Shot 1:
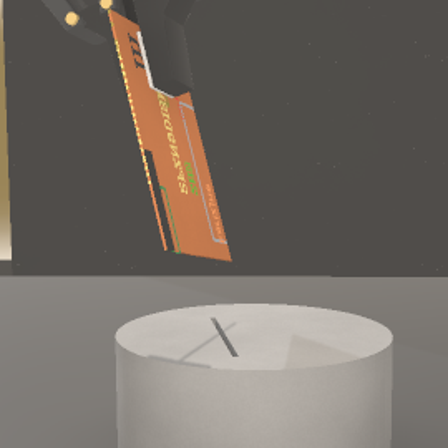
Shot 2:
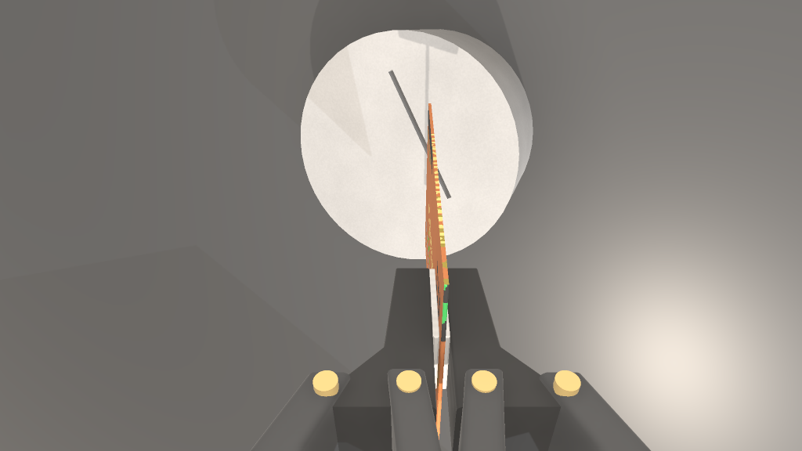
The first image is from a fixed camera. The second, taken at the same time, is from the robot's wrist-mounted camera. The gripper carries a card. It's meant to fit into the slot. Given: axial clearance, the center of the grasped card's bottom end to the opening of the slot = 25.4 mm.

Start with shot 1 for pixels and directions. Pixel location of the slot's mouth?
(223, 336)
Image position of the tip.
(200, 256)
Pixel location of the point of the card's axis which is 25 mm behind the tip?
(183, 188)
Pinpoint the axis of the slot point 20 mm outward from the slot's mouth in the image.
(223, 277)
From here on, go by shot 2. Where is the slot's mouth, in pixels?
(420, 136)
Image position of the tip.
(427, 176)
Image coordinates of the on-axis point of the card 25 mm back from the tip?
(430, 216)
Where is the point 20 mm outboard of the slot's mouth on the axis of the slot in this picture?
(403, 147)
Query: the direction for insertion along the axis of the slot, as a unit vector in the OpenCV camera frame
[0.33, -0.35, 0.87]
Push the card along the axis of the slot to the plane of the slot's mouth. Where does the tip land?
(447, 159)
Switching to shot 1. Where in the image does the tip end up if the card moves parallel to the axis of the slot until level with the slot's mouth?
(201, 328)
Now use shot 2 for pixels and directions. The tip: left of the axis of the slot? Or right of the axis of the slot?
Right
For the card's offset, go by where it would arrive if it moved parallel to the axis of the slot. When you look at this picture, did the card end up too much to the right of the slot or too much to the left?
right
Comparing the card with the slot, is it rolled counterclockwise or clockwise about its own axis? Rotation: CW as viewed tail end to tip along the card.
Clockwise
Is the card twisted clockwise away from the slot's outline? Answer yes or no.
Yes
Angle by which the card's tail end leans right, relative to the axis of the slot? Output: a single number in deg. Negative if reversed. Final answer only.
19
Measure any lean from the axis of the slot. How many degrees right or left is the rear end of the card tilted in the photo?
19° right.
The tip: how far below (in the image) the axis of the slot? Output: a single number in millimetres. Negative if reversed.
8.5
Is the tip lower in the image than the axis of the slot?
Yes
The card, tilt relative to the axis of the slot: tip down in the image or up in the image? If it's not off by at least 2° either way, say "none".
Up
